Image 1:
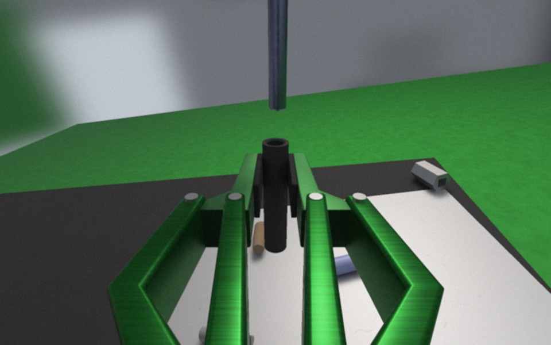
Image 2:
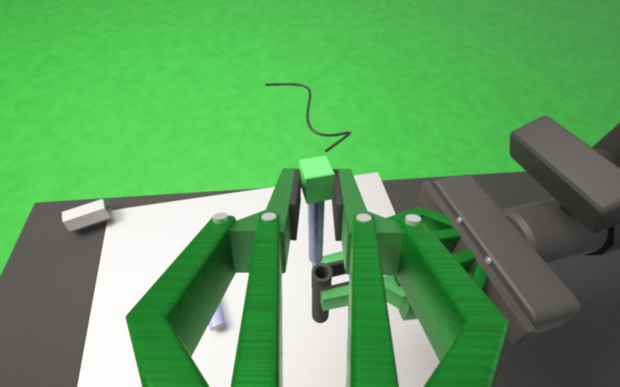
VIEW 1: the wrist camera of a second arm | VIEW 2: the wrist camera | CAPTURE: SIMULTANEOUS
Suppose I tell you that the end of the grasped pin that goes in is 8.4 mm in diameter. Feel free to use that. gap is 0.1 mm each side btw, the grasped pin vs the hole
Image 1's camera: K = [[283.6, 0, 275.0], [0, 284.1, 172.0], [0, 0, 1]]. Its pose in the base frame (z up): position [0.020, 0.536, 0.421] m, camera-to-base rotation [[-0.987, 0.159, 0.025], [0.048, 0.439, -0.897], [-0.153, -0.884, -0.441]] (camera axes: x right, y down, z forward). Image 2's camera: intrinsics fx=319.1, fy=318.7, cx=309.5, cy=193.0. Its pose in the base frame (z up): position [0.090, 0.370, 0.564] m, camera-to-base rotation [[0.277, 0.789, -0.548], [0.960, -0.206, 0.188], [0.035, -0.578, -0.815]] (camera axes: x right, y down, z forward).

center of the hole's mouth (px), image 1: x=275, y=142
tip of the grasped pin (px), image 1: x=277, y=109
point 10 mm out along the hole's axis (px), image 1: x=275, y=122
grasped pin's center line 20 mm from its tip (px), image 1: x=277, y=64
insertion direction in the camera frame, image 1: [0.00, 0.90, 0.44]
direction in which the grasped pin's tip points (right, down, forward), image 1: [0.00, 0.90, 0.44]
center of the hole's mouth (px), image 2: x=321, y=271
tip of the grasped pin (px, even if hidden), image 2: x=315, y=258
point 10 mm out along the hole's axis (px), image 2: x=322, y=263
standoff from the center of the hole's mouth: 15.1 mm
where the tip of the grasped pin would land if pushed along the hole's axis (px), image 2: x=315, y=271
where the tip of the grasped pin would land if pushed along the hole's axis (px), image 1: x=277, y=139
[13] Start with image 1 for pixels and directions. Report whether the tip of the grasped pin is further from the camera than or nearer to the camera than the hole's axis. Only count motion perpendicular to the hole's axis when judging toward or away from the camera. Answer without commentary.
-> further
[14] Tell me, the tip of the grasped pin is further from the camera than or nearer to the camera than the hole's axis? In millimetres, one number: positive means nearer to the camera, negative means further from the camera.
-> -3.8
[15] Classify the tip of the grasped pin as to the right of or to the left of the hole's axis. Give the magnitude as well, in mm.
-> 0.9 mm right
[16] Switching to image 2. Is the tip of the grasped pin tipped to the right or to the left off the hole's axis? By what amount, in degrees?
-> 0°
